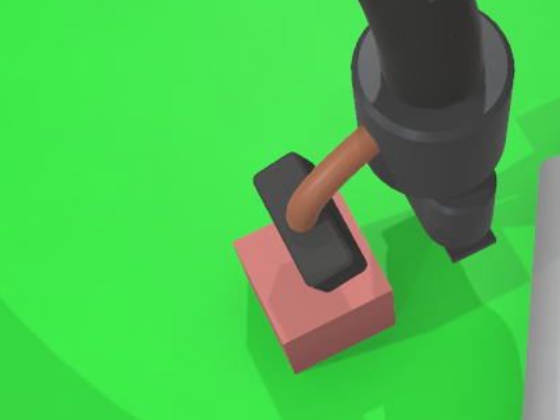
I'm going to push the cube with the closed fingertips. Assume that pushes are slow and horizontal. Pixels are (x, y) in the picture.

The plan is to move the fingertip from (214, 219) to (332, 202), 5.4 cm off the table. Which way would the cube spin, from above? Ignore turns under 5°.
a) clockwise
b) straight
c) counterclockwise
a
